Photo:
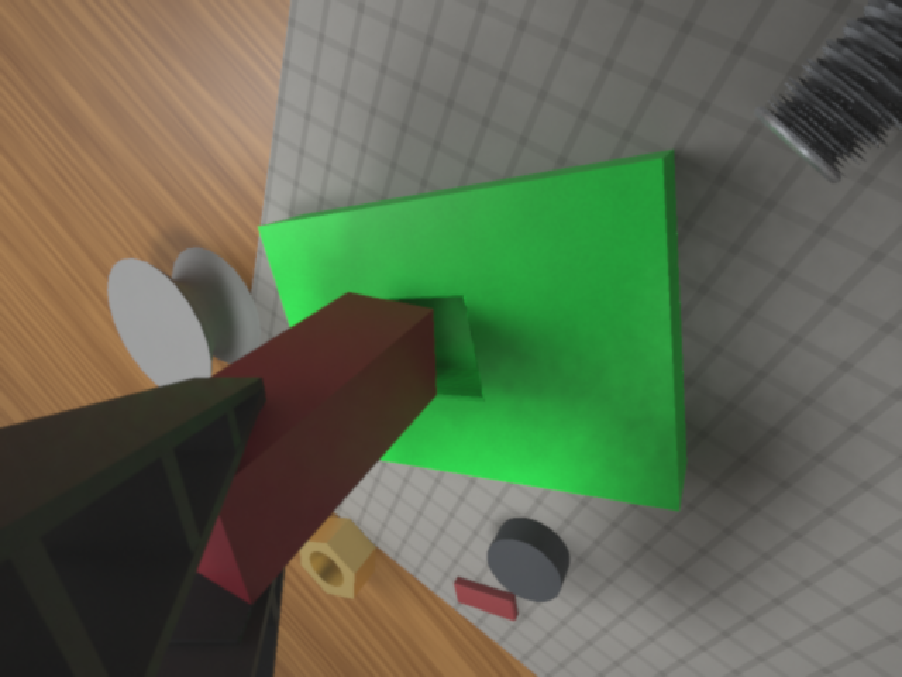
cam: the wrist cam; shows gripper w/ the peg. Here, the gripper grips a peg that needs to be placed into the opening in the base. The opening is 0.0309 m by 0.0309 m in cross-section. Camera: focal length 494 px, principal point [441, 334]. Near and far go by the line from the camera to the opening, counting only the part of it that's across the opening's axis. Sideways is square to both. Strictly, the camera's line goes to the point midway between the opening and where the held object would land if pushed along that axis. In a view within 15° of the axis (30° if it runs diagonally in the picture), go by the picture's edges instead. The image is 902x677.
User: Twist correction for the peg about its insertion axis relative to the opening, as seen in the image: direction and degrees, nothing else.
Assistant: counterclockwise 13°
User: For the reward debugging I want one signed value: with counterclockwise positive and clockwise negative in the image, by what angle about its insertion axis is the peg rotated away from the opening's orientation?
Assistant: -13°
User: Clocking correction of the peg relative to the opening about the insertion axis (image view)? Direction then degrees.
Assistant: CCW 13 deg
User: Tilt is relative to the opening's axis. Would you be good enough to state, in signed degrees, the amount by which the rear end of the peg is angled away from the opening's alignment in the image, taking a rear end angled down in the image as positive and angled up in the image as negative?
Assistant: +3°
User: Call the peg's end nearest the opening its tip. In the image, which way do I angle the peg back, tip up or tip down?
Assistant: Tip down
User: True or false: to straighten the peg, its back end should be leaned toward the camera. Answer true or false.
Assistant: true
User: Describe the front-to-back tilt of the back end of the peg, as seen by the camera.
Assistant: Leaning away from the camera
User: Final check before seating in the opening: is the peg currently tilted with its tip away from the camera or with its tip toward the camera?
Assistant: It is tilted with its tip 2° toward the camera.
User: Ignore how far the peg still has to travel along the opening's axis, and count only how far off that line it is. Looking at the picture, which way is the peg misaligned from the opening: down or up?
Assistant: Up
